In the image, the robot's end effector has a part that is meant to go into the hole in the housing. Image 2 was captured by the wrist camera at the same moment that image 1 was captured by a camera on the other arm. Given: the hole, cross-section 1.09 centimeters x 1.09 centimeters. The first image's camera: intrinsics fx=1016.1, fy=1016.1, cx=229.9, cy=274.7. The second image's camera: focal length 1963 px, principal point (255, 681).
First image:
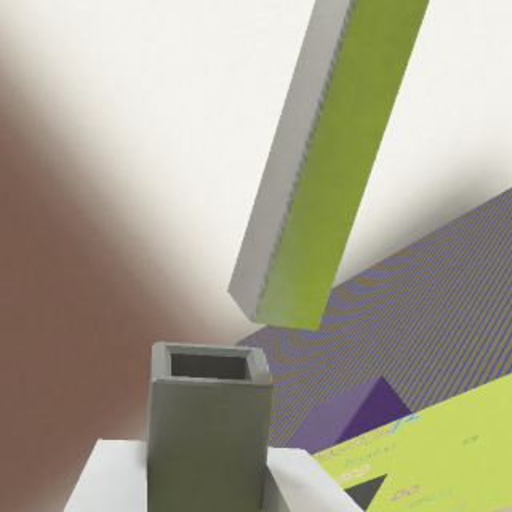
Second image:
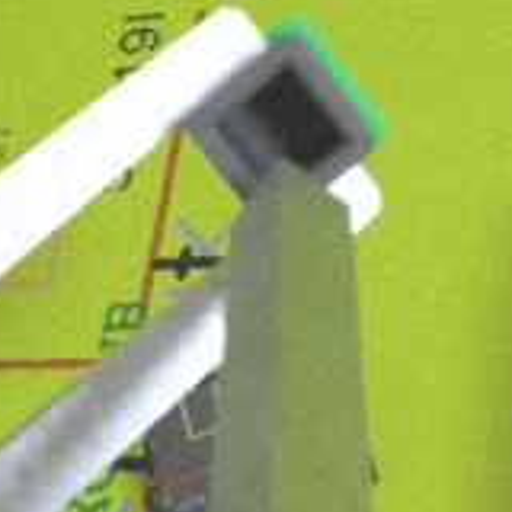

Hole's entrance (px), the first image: (211, 362)
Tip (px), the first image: (271, 309)
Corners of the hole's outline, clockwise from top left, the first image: (171, 347), (246, 351), (253, 378), (172, 373)
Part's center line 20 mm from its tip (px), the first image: (317, 168)
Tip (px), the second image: (291, 216)
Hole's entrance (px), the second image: (280, 135)
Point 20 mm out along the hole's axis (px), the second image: (274, 151)
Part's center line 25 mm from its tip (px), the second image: (290, 301)
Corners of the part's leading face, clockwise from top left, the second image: (279, 154), (354, 205), (301, 276), (228, 227)
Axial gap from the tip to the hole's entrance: 9 mm
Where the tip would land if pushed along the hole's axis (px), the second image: (293, 207)
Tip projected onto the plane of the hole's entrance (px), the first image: (265, 374)

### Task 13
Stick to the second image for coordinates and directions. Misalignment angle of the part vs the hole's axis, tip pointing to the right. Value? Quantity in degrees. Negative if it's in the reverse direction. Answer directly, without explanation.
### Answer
-1

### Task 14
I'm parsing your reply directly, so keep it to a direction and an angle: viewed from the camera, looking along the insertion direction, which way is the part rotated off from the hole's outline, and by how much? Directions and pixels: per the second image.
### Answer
counterclockwise 16°

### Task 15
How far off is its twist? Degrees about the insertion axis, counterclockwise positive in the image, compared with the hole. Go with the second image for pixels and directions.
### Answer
+16

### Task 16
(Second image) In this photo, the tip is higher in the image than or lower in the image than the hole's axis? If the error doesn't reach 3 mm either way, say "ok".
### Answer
Lower

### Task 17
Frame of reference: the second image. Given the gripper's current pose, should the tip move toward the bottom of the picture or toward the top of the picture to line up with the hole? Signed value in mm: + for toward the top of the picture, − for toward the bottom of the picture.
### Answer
8

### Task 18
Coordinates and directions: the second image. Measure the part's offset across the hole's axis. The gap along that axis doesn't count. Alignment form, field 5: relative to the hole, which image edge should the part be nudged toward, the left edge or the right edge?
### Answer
Left edge

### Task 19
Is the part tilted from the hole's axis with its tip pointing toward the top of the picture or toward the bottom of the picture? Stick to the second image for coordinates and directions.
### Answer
Up
